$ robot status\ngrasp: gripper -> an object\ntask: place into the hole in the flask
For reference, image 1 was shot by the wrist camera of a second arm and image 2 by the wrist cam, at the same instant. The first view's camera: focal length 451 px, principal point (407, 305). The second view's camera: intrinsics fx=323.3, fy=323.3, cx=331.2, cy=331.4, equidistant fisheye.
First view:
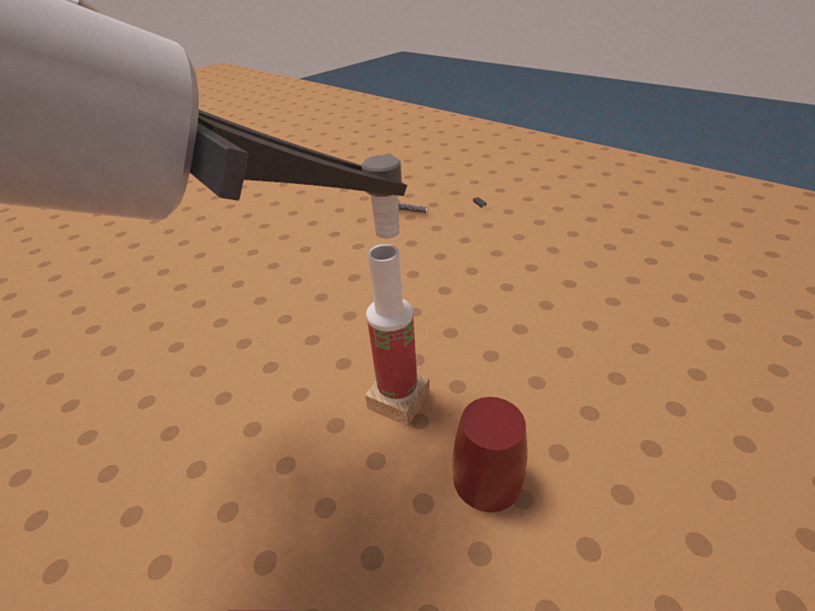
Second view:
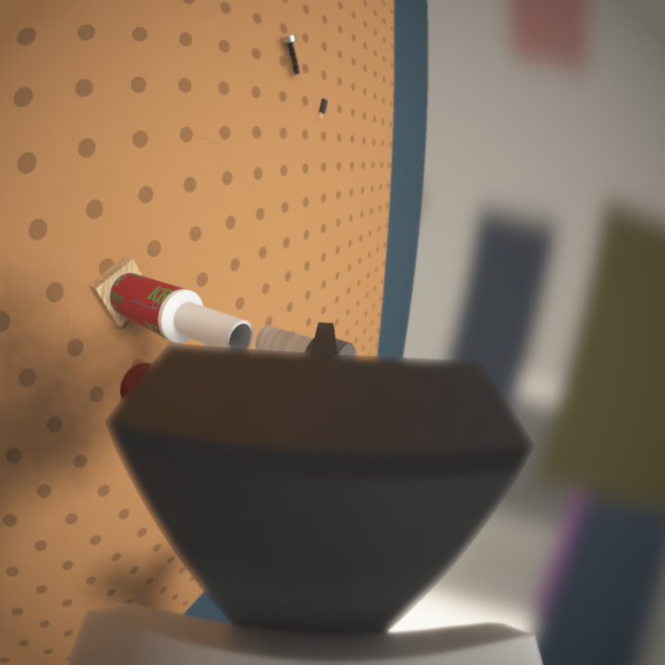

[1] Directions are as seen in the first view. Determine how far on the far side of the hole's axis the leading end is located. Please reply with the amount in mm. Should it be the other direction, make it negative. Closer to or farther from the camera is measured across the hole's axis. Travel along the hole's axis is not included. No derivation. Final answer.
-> 3.4

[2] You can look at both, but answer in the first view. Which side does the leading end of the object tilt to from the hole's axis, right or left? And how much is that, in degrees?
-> 0 degrees
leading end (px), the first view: (387, 232)
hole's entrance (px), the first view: (383, 252)
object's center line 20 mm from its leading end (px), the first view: (384, 198)
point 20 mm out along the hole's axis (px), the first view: (379, 219)
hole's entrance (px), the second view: (240, 339)
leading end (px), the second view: (264, 339)
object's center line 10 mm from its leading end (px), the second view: (283, 346)
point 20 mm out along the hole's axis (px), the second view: (276, 352)
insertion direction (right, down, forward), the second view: [-0.87, -0.26, 0.41]
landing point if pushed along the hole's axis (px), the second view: (247, 333)
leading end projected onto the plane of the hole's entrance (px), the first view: (389, 248)
